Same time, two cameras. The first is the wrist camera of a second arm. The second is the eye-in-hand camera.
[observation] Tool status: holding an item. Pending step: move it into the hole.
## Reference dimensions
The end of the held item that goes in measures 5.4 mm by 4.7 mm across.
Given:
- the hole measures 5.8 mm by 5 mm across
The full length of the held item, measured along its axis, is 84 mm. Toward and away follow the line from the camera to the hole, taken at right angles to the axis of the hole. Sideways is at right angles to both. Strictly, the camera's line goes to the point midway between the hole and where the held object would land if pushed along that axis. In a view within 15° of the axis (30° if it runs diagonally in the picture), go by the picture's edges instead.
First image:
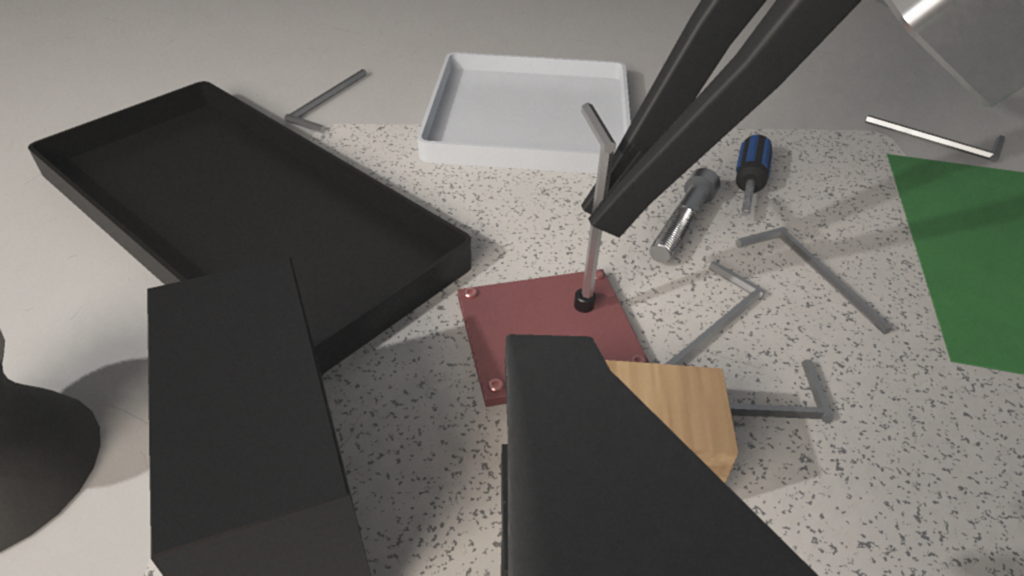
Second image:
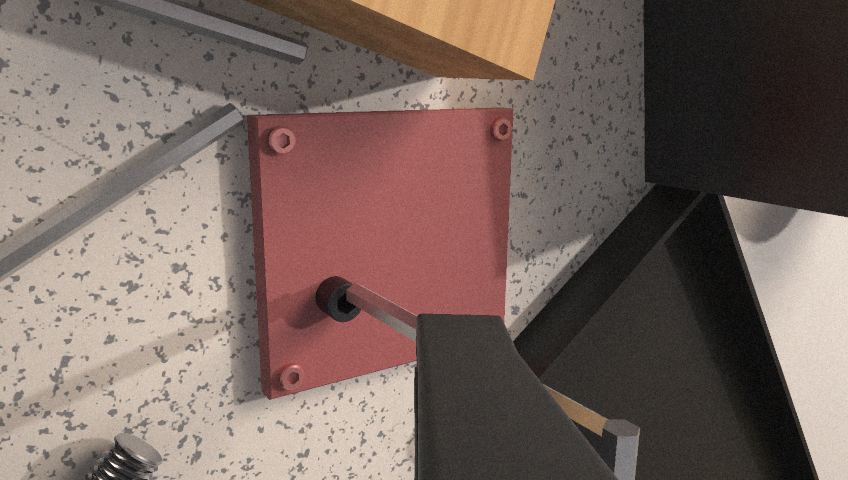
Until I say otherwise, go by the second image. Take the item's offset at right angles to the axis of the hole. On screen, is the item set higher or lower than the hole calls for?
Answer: higher

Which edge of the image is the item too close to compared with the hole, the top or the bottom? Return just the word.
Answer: top

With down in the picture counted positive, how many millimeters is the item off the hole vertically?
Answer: -3.1 mm
